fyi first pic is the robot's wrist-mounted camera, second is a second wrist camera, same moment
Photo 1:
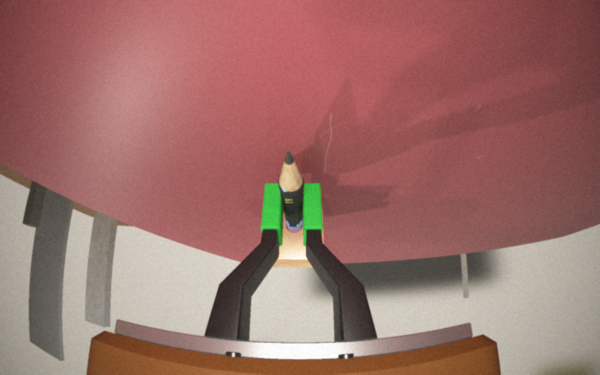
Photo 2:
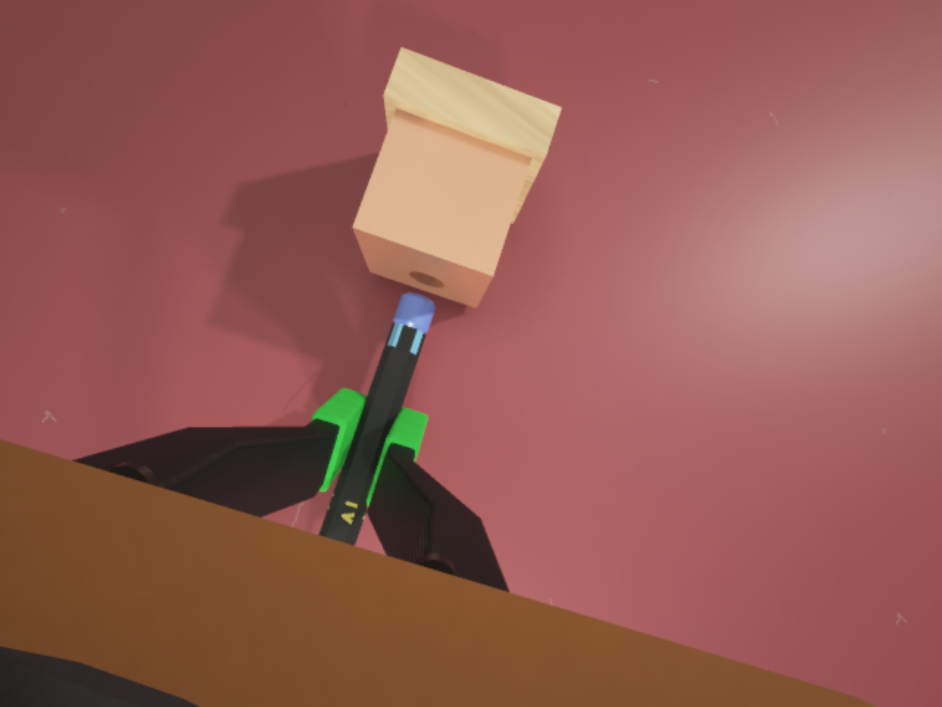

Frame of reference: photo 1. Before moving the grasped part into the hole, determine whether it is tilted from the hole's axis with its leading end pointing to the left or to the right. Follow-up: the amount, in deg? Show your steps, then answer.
Leading end at [294, 223]
50 mm back along its center line: [292, 196]
If it were straight, that would be at [291, 196]
The difference has a component of 0.1 px to the right
At about 2.48 px/mm, that's 0.1 / 2.48 = 0.0 mm
Its rear end leans asin(0.0 / 50) = 0° that way
Final answer: 0°
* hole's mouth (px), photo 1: [294, 225]
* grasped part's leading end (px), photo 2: [420, 298]
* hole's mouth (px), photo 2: [427, 280]
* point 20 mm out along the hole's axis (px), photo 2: [402, 350]
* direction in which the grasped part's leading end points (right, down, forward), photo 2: [0.31, -0.94, 0.11]
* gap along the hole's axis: 5.3 mm
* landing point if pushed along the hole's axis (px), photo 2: [426, 279]
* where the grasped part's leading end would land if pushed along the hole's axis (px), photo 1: [294, 225]
